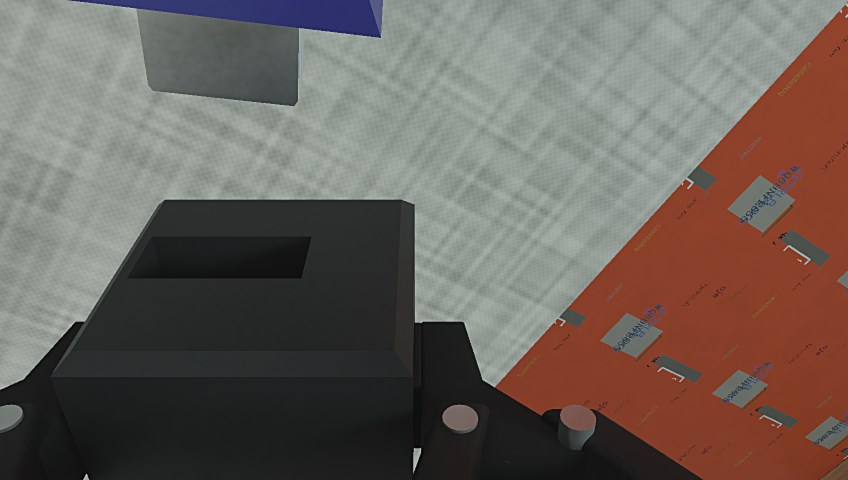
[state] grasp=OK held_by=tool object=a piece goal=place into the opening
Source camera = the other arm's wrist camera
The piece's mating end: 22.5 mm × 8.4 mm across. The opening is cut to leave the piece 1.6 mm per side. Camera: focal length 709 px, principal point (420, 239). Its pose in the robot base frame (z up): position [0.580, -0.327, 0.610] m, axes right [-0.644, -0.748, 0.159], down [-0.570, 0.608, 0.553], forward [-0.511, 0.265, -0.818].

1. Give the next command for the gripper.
Tilt the piece's tail end 4° to the left and 15° away from the viewer, pivoting on its tip. Move the piece 5.1 mm to the left and 16.8 mm toward the viewer. Then slide it straight in.
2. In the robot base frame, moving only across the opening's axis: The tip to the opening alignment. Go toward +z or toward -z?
+z
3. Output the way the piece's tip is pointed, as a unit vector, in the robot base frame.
[-0.67, 0.71, -0.21]
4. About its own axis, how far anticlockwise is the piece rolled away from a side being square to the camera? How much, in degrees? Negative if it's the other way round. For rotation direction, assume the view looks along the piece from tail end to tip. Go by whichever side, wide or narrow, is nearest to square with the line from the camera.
-12
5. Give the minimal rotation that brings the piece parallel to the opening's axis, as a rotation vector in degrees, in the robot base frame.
[9, 10, 6]
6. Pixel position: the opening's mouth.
(223, 256)
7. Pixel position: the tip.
(229, 84)
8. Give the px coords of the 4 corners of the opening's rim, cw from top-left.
(152, 236), (311, 236), (301, 278), (126, 278)
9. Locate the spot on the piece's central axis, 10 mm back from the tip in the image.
(225, 27)
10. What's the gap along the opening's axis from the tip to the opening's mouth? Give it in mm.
21.2 mm
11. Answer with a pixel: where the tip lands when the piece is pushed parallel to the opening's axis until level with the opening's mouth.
(246, 200)
